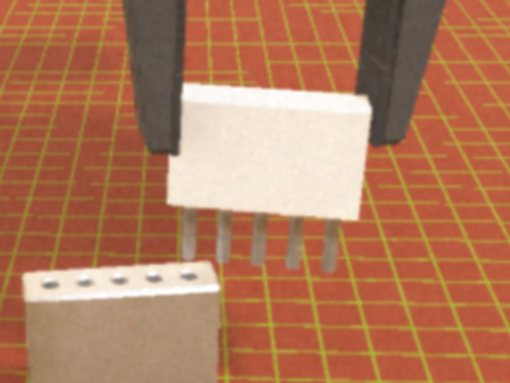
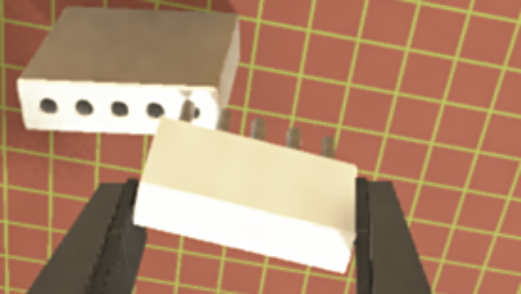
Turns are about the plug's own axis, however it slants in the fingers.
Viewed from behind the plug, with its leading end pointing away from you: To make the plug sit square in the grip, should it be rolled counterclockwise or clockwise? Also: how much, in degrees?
Counterclockwise, 17 degrees
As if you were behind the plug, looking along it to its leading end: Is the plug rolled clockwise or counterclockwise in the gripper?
Clockwise
